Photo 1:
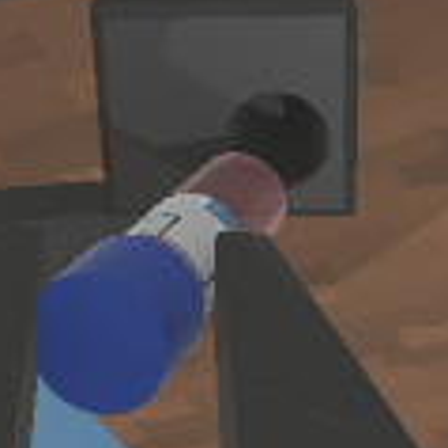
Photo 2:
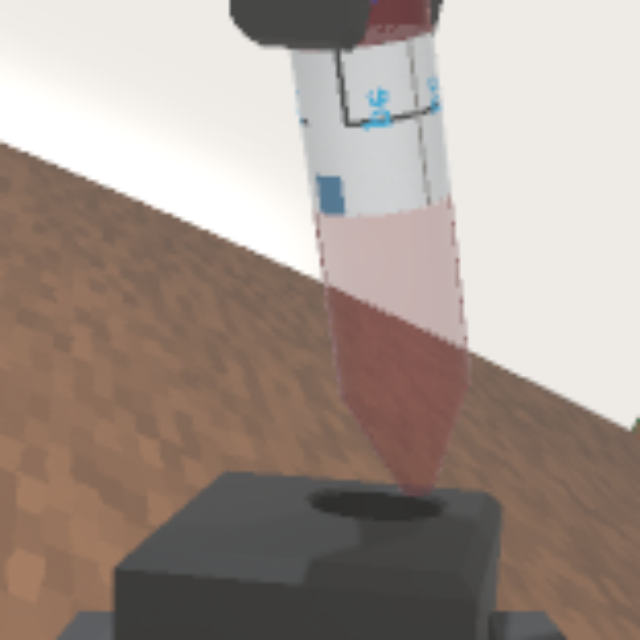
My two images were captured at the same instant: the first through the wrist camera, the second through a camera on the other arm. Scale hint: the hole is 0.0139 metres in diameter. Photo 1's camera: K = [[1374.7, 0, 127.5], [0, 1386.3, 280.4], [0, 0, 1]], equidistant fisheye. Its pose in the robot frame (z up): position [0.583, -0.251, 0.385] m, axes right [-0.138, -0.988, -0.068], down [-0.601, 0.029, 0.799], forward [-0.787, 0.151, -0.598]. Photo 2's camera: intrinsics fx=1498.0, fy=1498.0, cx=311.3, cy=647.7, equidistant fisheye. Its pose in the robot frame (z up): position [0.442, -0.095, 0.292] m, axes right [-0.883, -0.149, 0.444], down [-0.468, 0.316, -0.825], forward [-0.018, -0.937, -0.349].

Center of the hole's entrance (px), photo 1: (277, 141)
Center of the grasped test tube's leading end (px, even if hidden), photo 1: (263, 175)
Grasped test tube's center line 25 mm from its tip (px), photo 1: (207, 231)
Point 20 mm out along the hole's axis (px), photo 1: (273, 203)
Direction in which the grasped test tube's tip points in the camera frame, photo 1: [0.36, -0.34, 0.87]
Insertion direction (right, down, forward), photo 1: [0.12, -0.48, 0.87]
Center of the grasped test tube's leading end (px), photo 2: (417, 489)
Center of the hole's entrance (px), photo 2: (377, 502)
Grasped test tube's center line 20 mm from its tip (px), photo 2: (394, 300)
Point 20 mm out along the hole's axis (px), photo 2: (387, 307)
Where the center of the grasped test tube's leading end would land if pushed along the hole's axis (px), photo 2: (416, 510)
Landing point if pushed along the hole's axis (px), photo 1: (263, 169)

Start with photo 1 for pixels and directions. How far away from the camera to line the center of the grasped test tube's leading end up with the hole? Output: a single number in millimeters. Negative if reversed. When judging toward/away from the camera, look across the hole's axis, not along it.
-4.3

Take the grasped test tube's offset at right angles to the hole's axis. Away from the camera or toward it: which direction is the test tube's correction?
Toward the camera.

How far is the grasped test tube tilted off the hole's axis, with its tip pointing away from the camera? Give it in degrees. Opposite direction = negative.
7

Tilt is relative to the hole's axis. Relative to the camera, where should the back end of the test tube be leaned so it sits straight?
Away from the camera

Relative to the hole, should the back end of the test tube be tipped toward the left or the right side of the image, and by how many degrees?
Toward the right side, 15 degrees

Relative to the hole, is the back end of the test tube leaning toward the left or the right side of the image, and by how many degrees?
Toward the left side, 15 degrees

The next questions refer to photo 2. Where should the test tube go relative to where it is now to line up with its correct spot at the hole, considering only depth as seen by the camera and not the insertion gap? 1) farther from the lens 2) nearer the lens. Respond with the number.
1

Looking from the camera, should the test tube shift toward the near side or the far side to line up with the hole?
Far side
